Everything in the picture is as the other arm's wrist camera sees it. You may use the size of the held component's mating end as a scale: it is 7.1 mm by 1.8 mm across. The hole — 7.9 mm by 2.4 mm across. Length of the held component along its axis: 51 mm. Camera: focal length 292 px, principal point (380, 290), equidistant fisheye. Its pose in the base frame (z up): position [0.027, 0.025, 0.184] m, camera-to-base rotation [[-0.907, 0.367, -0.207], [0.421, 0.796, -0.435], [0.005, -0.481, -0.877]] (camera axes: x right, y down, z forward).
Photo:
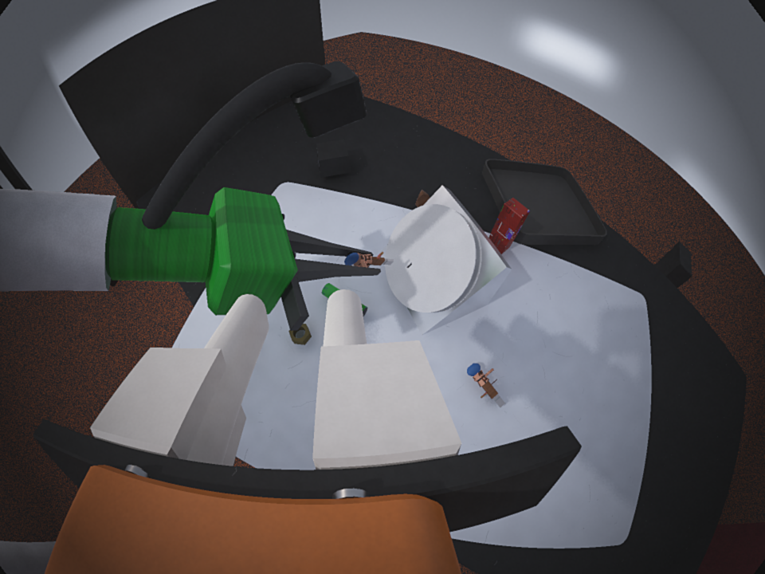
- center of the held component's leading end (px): (391, 262)
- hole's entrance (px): (409, 265)
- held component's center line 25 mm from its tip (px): (371, 260)
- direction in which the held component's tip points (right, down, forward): [0.75, -0.01, 0.66]
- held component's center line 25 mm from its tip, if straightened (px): (372, 259)
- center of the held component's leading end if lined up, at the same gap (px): (391, 262)
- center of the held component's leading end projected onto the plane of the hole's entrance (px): (409, 265)
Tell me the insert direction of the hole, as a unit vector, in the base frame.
[-0.76, 0.01, -0.65]
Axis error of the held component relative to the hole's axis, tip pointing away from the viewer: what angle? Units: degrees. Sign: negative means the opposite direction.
-4
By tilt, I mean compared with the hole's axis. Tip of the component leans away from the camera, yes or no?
No
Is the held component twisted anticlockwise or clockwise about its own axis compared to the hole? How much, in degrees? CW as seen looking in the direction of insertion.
Can't tell exactly from this view: somewhere between 23 degrees clockwise and 20 degrees anticlockwise. I'd look again from closer, or from another side.
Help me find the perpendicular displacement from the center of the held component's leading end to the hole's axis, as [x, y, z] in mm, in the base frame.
[0.0, 0.0, 0.0]
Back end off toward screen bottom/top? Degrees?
Toward screen bottom, 4°
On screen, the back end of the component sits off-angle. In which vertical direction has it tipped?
Down
